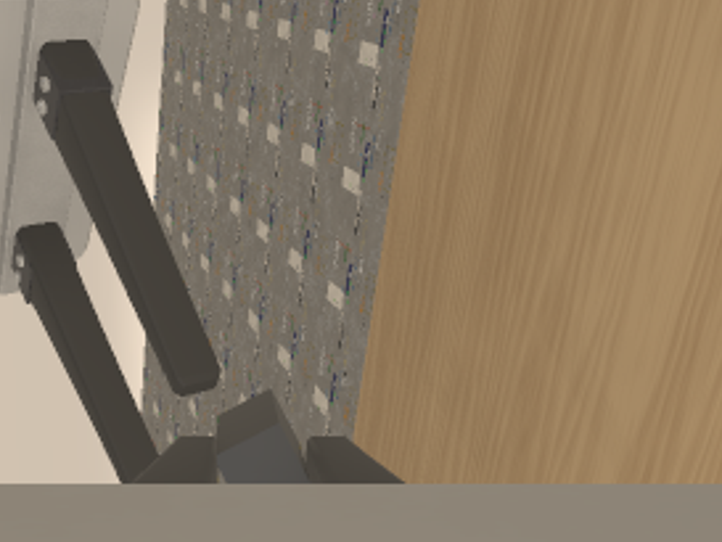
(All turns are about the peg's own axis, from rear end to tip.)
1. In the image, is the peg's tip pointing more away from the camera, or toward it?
Away

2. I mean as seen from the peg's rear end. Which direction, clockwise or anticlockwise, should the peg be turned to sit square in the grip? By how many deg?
Clockwise, 28°

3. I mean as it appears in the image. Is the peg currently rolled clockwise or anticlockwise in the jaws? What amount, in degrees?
Anticlockwise, 28°

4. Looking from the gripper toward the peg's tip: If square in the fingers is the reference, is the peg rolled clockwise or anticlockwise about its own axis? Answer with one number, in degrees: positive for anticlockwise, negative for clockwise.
28

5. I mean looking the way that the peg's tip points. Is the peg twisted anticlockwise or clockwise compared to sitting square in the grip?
Anticlockwise
